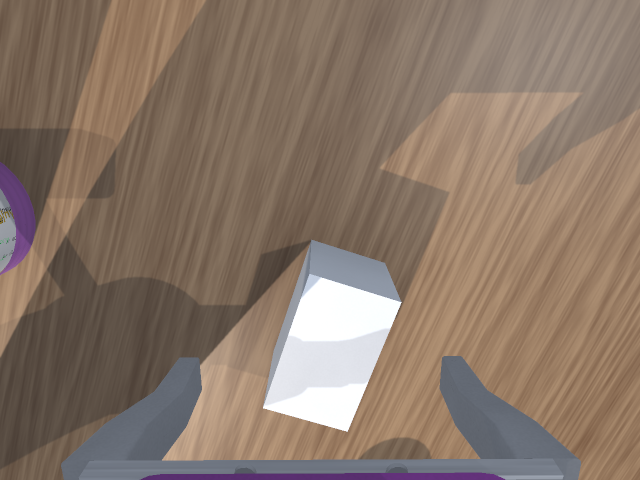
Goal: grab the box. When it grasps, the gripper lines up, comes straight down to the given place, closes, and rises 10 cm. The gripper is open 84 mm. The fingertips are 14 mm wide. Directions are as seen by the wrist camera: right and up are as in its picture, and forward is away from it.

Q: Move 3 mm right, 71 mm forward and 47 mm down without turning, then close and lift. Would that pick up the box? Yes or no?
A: No

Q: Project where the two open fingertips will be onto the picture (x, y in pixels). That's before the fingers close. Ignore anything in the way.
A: [243, 424] and [408, 423]
